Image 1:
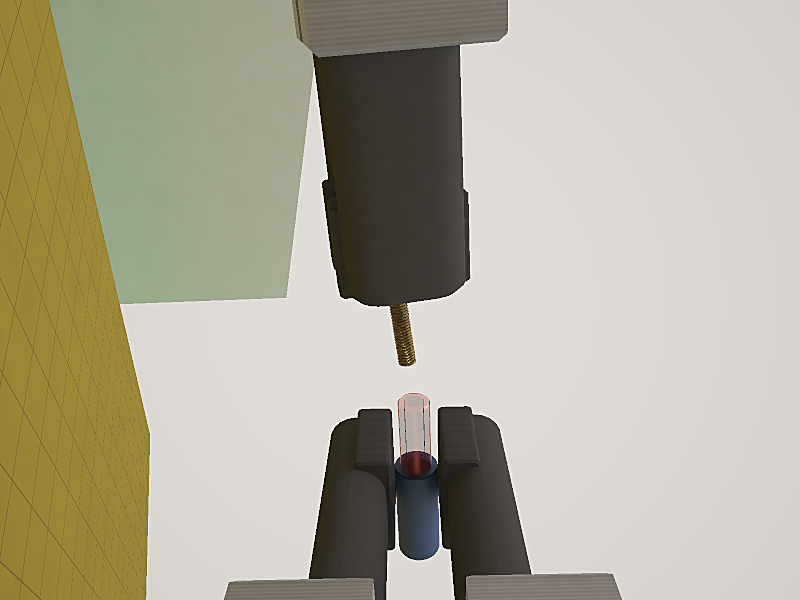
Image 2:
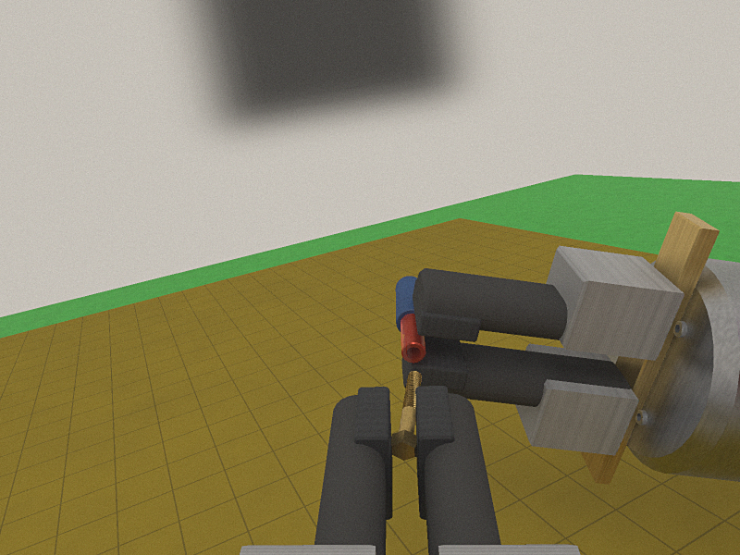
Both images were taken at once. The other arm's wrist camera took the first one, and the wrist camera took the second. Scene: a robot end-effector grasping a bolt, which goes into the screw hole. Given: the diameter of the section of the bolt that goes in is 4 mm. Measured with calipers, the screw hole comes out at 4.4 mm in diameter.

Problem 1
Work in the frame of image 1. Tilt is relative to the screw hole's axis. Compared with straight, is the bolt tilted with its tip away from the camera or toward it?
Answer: It's tilted with its tip toward the camera.
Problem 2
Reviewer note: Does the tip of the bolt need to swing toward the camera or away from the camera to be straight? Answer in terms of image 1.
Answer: The tip needs to swing 7° away from the camera.
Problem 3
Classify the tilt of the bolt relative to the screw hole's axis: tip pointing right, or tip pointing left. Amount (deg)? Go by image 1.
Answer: 6° right
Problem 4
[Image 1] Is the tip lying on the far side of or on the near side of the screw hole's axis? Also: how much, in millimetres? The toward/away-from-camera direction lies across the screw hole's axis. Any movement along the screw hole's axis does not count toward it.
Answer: 0 mm
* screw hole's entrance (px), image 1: (413, 401)
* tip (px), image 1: (407, 362)
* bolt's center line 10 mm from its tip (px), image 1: (400, 320)
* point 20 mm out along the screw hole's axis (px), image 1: (410, 322)
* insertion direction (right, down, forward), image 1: [0.04, 0.90, 0.43]
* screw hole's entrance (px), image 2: (413, 353)
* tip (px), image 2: (414, 376)
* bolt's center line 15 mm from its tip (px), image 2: (409, 413)
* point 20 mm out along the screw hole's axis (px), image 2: (416, 394)
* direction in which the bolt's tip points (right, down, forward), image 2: [0.17, -0.50, 0.85]
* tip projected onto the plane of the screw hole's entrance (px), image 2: (413, 356)
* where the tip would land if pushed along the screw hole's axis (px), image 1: (409, 401)
